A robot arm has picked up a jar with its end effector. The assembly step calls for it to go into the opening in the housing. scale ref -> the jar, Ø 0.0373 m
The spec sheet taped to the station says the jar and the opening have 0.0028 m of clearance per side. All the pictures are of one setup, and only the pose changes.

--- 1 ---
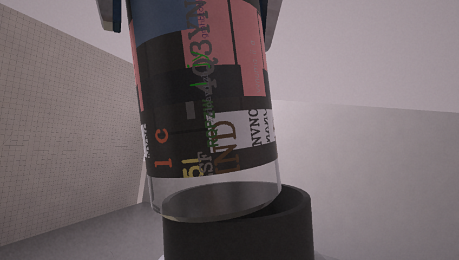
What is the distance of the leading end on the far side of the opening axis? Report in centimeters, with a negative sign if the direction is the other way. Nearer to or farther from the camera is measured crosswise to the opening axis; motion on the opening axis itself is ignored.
-0.78
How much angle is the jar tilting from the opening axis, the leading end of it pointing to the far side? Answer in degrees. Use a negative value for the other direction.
1.9
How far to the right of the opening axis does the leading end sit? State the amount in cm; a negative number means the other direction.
-0.55
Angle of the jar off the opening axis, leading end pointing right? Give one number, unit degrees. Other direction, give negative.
4.0
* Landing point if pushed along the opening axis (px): [218, 203]

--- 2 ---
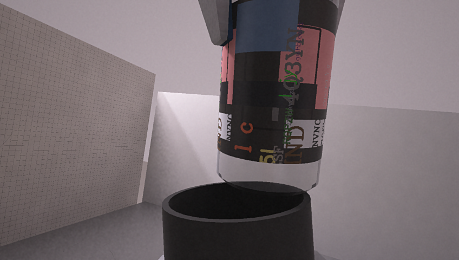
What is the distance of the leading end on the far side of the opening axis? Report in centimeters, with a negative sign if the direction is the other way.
1.20
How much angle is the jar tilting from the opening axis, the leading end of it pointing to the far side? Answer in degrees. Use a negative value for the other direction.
8.9
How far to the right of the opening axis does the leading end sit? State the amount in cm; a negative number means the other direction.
1.09
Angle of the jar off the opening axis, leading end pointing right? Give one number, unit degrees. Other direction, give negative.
-6.9
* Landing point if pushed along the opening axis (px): [265, 186]

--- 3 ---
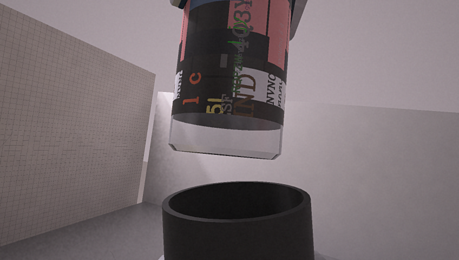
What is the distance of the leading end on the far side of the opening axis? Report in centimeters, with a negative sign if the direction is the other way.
0.10
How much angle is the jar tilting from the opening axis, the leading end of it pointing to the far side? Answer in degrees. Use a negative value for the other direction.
-4.2
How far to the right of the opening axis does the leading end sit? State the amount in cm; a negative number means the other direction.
-0.30
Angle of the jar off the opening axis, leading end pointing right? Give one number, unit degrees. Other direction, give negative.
-8.2
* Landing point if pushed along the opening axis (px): [226, 195]

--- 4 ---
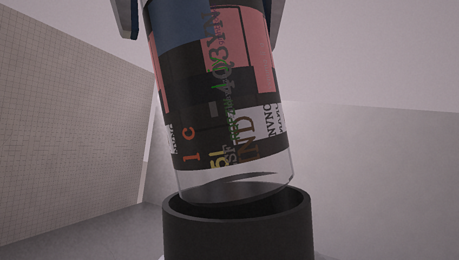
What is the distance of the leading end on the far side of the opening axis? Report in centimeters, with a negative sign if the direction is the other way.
-0.04
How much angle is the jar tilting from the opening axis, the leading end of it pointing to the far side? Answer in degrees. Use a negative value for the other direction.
3.6
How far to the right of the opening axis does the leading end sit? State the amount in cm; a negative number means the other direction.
0.09
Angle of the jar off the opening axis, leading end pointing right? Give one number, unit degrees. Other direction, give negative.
8.0
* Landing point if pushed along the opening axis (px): [237, 195]

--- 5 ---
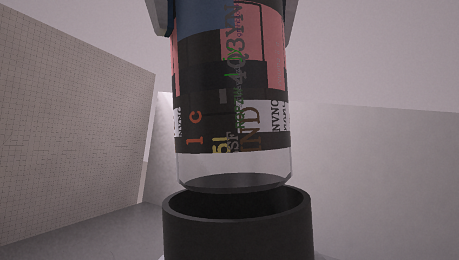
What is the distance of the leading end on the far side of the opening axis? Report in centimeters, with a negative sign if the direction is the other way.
0.00
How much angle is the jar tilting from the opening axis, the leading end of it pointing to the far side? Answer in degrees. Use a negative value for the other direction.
0.0
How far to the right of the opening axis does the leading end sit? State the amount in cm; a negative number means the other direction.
0.00
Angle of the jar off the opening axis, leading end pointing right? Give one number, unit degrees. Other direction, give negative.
0.0
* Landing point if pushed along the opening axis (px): [235, 195]
